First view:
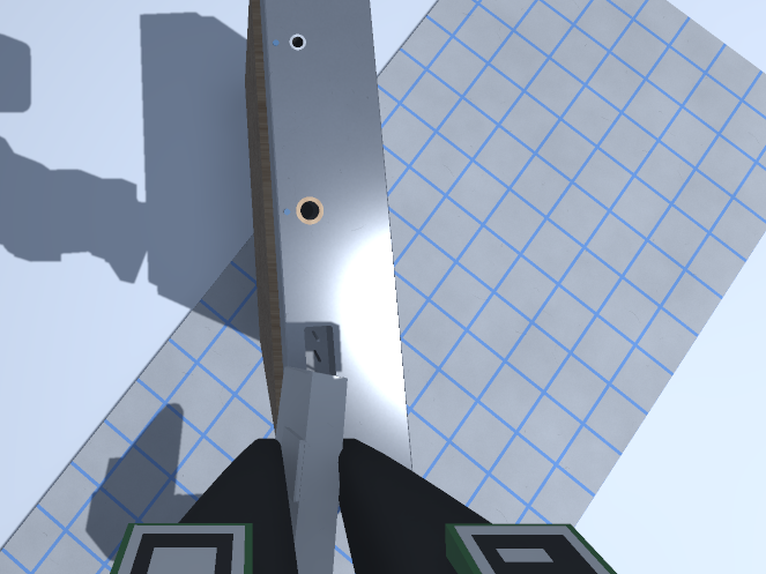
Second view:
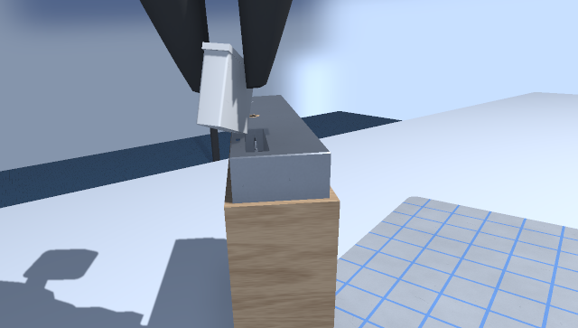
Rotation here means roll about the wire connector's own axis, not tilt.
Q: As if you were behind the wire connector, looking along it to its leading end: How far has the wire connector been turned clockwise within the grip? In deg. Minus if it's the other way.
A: +10.3
